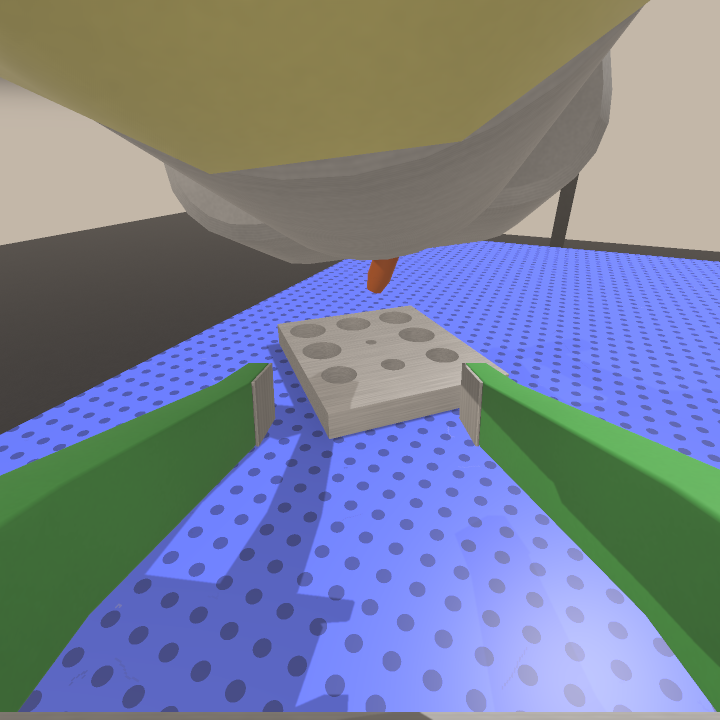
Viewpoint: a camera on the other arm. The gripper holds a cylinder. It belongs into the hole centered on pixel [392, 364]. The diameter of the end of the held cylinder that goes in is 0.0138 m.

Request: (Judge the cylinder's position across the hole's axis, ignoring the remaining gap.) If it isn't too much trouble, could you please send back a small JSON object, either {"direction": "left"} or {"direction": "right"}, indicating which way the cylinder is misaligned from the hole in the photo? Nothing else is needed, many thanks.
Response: {"direction": "left"}
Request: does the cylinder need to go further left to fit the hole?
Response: no
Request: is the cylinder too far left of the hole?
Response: yes
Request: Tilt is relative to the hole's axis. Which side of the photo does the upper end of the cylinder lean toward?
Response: The right.
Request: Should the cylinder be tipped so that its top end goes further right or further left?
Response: left
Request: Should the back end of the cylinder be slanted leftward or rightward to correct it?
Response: It should be slanted leftward.
